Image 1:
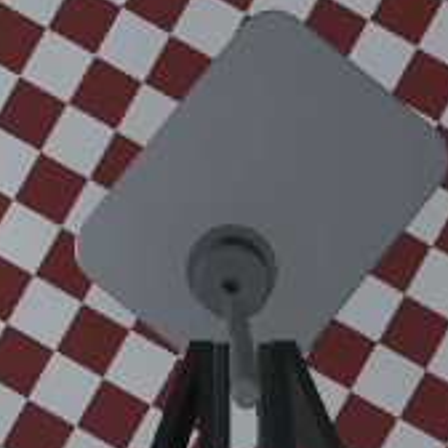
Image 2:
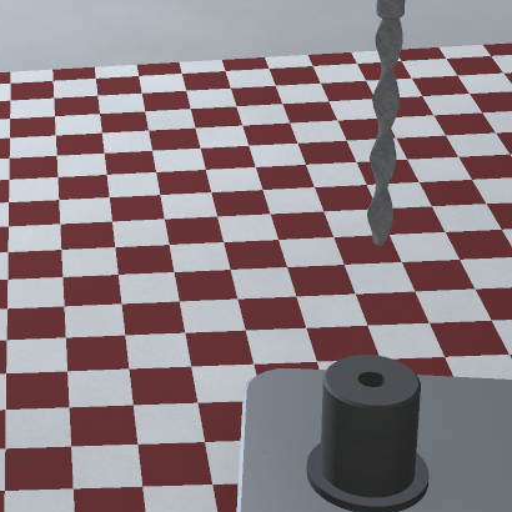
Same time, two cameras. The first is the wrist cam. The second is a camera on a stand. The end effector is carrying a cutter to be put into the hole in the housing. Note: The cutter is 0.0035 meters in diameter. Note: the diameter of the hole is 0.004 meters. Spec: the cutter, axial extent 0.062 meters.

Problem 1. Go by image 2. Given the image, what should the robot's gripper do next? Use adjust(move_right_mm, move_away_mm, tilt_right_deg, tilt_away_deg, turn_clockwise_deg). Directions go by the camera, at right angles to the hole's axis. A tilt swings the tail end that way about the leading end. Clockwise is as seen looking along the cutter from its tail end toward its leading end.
adjust(0.0, 0.0, 0, 0, 0)
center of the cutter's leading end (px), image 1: [235, 305]
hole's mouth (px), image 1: [233, 283]
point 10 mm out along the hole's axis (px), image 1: [234, 291]
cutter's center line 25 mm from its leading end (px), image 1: [239, 334]
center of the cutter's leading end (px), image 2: [378, 239]
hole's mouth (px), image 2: [371, 379]
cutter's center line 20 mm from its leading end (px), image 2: [385, 112]
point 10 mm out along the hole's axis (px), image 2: [374, 322]
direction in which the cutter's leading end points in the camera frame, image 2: [0.09, 0.90, 0.43]
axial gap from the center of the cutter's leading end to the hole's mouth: 24 mm
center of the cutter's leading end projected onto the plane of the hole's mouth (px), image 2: [371, 379]
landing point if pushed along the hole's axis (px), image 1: [233, 283]
